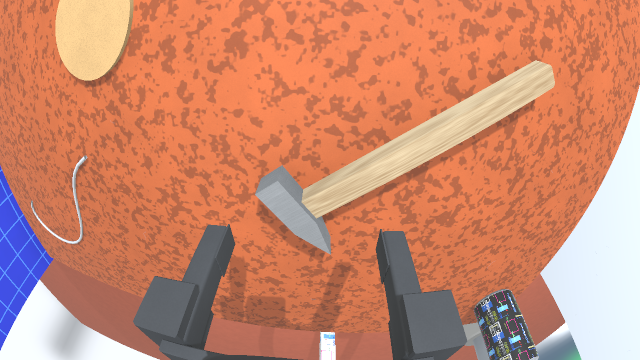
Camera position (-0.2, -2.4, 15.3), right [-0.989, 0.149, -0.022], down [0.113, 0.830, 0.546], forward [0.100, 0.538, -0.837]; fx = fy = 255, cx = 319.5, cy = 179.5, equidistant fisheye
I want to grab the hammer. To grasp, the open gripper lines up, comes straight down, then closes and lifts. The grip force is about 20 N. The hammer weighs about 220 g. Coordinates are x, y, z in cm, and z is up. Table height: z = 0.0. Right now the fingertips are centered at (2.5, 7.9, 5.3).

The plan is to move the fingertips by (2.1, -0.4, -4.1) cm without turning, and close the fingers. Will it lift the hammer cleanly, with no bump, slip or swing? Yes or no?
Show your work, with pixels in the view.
Open fingertips: (222, 192) and (339, 195)
Their height above the table: 1.1 cm
Way in: a finger hits the hammer at (339, 206).
Answer: No
